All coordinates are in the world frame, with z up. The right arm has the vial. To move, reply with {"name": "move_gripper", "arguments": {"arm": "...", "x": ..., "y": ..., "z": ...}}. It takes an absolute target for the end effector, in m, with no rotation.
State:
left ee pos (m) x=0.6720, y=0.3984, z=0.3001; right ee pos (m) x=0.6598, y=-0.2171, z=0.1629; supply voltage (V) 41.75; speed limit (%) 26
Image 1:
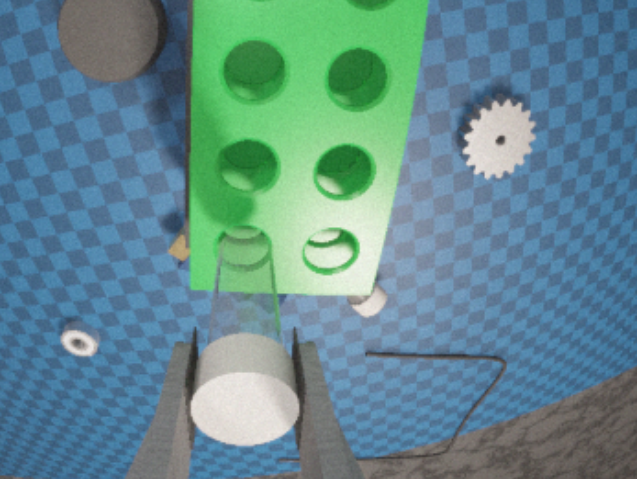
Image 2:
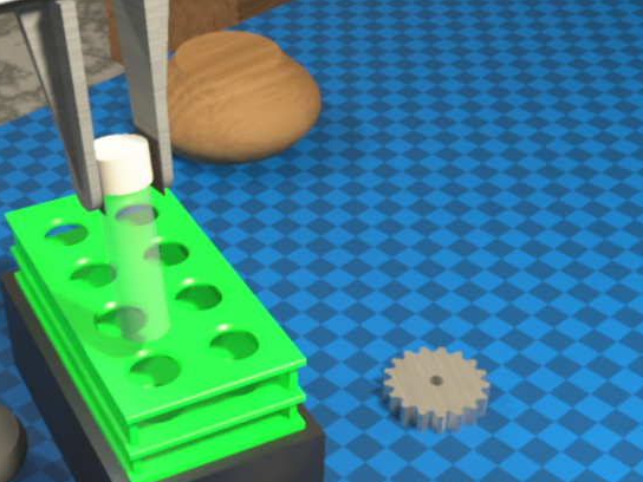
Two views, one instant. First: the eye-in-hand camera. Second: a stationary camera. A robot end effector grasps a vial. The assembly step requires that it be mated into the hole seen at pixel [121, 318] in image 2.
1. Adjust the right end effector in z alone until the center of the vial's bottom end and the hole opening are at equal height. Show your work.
Now at x=0.6598, y=-0.2171, z=0.1629
Move by x=0.0000, y=0.0000, z=-0.0127
x: 0.6598 + 0.0000 = 0.6598
y: -0.2171 + 0.0000 = -0.2171
z: 0.1629 - 0.0127 = 0.1502
So: {"name": "move_gripper", "arguments": {"arm": "right", "x": 0.6598, "y": -0.2171, "z": 0.1502}}
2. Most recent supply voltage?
41.75 V
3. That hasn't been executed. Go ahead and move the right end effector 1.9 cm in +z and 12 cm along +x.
{"name": "move_gripper", "arguments": {"arm": "right", "x": 0.7798, "y": -0.2171, "z": 0.1819}}
